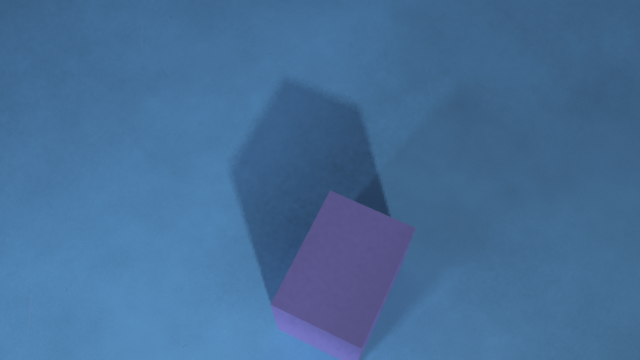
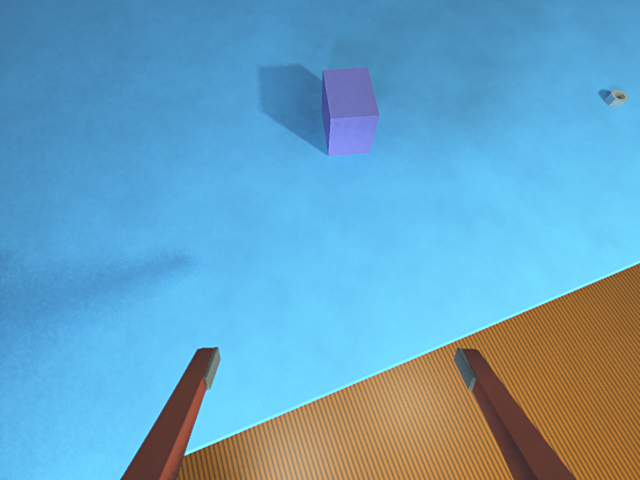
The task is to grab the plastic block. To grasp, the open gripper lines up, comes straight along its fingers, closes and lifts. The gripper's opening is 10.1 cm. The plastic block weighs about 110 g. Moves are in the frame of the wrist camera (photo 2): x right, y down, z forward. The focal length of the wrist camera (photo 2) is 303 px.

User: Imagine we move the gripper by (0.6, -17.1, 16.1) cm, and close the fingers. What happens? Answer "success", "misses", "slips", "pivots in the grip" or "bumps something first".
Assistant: success

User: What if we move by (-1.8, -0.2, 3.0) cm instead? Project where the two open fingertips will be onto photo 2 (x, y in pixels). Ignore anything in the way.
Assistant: (204, 327) and (395, 328)

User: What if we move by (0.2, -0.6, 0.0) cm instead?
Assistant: (223, 337) and (458, 338)

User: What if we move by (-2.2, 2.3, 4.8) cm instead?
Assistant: (209, 360) and (381, 361)

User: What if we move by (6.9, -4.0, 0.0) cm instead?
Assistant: (381, 258) and (614, 260)
